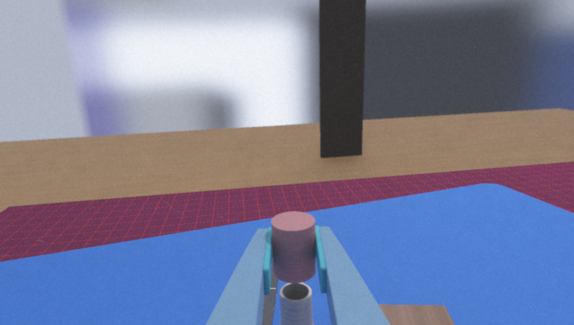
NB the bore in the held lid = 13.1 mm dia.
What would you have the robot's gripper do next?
It's lined up and straight, so guide it straight on.
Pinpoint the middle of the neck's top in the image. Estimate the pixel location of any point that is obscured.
(295,291)
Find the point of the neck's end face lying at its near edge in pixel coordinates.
(296,302)
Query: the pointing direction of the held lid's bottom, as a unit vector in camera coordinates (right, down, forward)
[0.03, 0.96, 0.29]
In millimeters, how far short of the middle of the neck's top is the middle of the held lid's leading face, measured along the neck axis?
8.8 mm
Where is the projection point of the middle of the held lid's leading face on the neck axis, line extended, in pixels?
(295,271)
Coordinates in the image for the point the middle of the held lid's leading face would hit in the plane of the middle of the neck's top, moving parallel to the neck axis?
(295,291)
